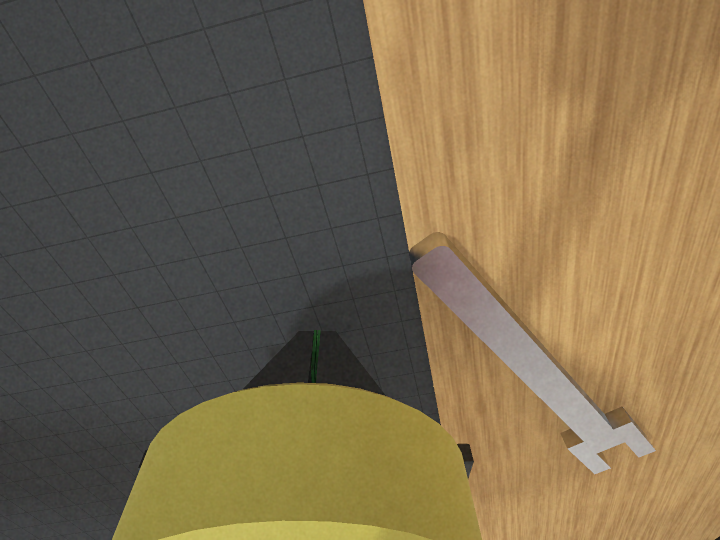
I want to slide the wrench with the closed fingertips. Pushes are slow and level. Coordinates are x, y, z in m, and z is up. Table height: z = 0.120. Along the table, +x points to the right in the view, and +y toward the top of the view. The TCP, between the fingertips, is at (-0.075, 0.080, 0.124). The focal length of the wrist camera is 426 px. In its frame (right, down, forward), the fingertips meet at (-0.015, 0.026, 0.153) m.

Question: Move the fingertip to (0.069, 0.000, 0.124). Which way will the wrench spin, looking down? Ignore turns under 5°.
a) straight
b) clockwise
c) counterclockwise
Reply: c
